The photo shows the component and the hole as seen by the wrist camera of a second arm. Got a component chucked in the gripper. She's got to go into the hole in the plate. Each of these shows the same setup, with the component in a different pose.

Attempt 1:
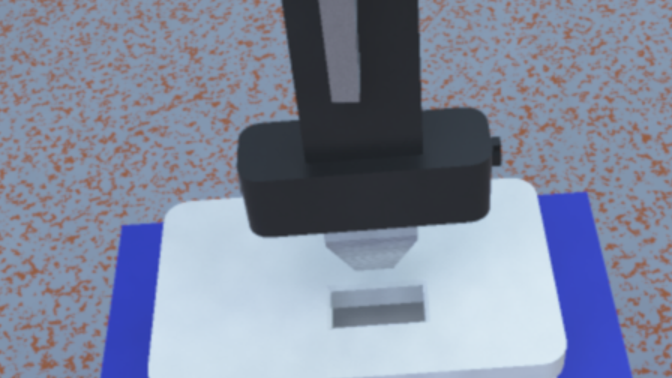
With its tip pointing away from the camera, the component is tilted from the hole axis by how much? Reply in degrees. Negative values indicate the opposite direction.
0
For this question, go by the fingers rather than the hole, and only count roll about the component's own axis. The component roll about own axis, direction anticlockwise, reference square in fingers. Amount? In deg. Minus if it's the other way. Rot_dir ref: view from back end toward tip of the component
4
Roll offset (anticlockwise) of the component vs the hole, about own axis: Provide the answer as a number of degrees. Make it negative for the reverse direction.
0
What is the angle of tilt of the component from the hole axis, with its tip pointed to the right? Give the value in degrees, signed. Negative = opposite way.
0
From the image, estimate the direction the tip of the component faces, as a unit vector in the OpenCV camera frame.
[0.06, 0.61, 0.79]

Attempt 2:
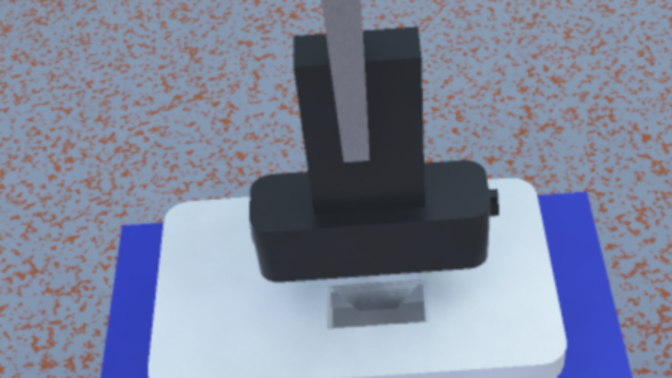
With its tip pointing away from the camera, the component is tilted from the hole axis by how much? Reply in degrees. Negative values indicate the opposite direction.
0
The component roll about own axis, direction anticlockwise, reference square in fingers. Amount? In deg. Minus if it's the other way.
0
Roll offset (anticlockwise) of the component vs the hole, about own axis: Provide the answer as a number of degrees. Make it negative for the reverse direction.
0
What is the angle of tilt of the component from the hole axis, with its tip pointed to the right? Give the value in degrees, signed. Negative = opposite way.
0
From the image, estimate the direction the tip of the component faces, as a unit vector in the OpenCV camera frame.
[0.06, 0.61, 0.79]

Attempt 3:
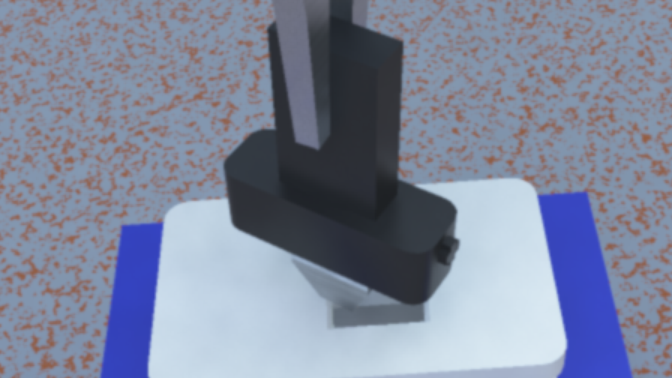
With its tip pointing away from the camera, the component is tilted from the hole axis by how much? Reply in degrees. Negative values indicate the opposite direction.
0
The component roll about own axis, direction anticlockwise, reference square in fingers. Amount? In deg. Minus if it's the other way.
-6
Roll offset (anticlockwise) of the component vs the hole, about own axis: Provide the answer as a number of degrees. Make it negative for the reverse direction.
-33
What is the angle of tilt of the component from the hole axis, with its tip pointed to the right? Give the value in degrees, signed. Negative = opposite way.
-4
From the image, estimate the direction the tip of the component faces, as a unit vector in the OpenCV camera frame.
[-0.01, 0.62, 0.78]

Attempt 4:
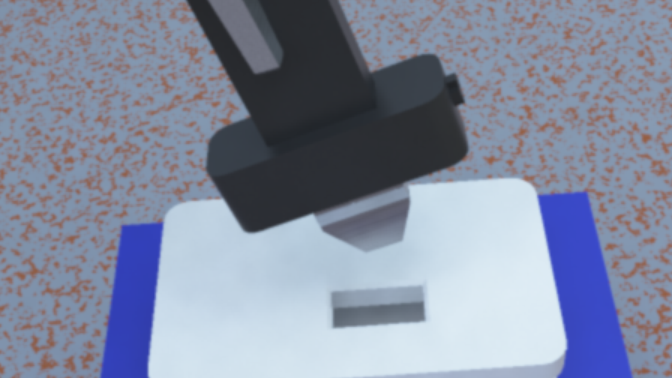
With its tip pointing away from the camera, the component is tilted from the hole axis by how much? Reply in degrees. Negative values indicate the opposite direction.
-6
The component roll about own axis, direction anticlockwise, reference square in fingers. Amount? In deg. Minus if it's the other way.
8
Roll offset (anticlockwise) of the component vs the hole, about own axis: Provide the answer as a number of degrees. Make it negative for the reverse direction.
2
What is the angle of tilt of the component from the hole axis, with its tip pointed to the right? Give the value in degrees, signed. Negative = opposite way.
17
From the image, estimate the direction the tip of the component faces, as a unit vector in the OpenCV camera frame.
[0.36, 0.64, 0.68]

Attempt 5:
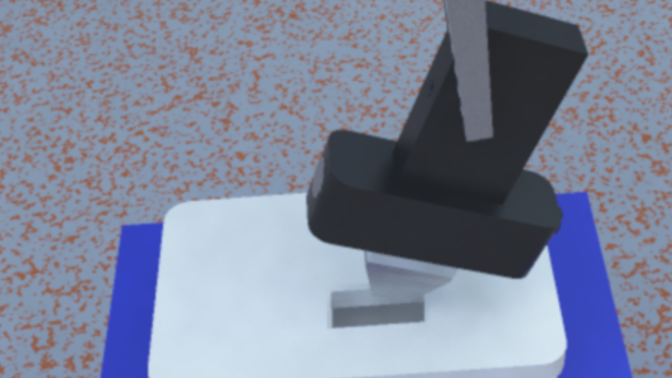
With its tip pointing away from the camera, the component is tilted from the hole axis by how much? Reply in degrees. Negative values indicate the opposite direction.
-2
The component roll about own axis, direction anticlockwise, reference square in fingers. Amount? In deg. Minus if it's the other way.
0
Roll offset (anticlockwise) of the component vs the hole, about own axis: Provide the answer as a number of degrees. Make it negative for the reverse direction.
2
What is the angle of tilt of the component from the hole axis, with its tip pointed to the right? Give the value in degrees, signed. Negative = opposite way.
-22
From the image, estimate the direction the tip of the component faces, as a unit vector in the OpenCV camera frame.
[-0.32, 0.63, 0.71]

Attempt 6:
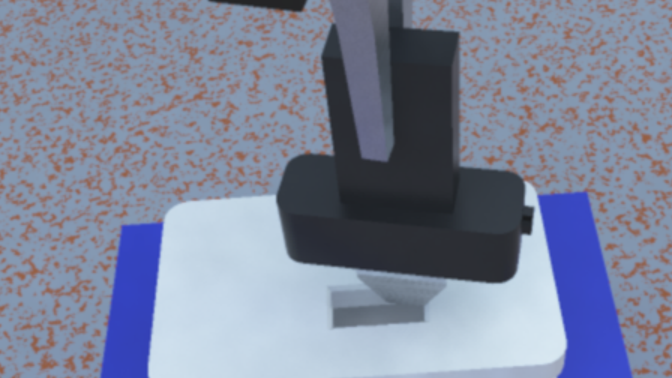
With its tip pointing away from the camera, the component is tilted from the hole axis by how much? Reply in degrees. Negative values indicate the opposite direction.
3
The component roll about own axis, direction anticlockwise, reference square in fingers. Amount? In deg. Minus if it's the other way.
4
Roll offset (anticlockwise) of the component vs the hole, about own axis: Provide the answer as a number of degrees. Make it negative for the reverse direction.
-14
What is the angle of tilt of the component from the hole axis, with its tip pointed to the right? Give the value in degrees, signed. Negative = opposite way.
1
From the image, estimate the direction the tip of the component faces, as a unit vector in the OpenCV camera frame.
[0.07, 0.58, 0.81]

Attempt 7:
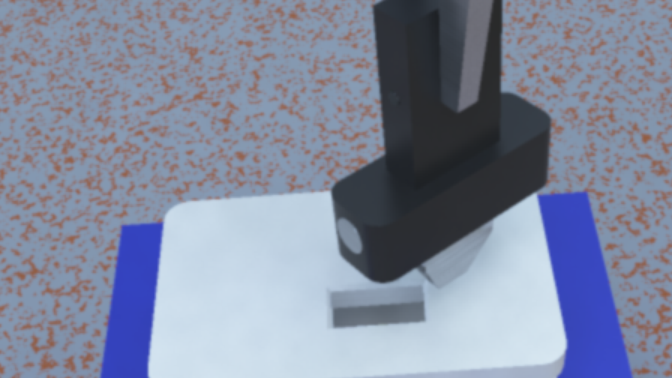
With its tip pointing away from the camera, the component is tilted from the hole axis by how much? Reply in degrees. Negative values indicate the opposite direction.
-4
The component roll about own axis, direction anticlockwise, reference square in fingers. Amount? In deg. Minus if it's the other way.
0
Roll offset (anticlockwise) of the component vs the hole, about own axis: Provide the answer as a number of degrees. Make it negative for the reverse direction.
36
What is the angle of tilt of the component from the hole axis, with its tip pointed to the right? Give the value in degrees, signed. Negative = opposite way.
1
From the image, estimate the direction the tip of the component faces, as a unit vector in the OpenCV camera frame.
[0.08, 0.66, 0.75]

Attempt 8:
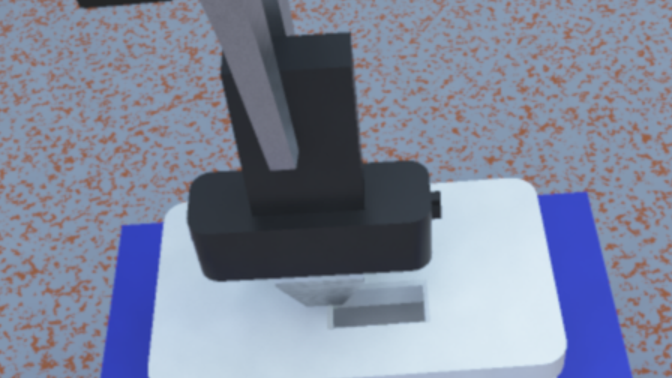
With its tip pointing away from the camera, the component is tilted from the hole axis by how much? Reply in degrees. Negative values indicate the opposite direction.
3
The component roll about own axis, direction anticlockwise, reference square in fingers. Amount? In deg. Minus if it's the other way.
6
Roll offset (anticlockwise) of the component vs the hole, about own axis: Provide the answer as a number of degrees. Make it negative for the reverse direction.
-1
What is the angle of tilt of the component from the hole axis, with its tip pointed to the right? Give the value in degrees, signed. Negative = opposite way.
0
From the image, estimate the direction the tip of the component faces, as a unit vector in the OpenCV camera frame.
[0.06, 0.57, 0.82]
